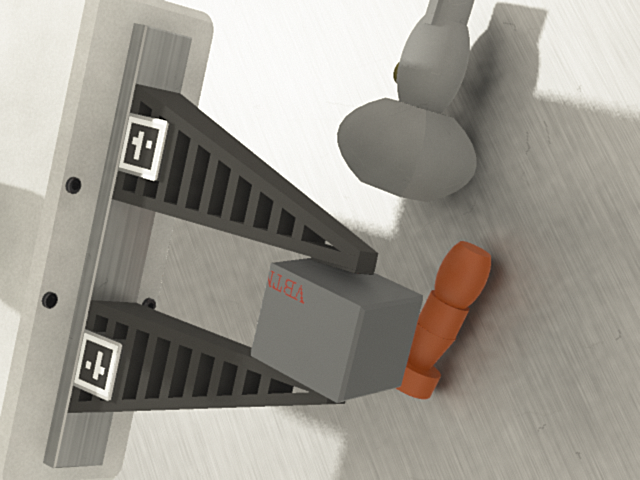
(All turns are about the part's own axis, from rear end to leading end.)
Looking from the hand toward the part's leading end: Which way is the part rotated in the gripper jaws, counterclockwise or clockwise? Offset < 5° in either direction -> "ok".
Clockwise
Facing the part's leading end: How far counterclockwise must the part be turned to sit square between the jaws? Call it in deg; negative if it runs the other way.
-9
